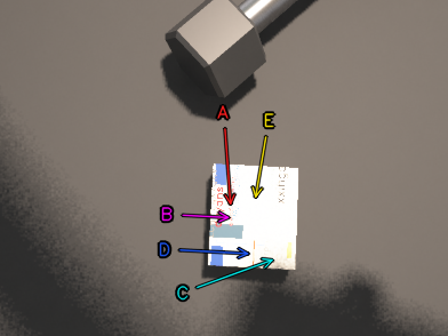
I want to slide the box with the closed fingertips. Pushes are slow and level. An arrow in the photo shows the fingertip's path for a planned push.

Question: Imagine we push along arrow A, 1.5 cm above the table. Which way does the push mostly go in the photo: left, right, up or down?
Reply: down

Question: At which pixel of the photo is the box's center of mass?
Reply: (252, 218)

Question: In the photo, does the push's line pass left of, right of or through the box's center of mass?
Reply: Left of it

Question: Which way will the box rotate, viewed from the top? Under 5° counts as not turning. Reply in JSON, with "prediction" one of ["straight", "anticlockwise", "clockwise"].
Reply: {"prediction": "anticlockwise"}
